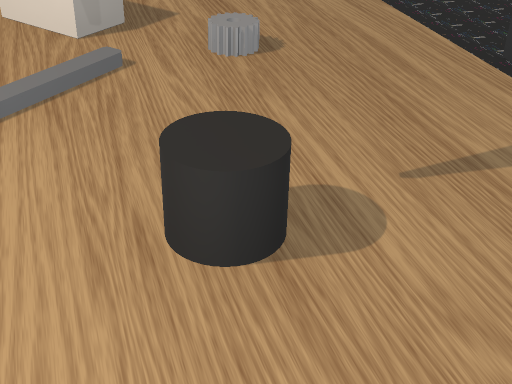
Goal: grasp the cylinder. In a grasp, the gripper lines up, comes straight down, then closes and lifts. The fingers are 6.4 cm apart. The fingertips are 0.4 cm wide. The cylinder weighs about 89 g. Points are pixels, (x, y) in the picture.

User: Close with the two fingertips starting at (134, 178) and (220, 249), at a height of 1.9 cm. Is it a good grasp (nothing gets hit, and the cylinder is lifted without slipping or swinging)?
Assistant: No.
